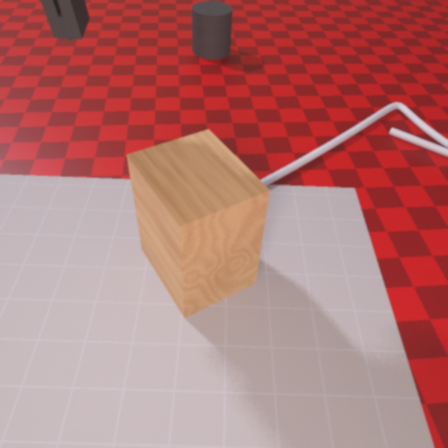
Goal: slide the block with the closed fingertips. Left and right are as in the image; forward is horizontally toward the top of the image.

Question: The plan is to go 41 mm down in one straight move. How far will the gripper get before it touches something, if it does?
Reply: All the way
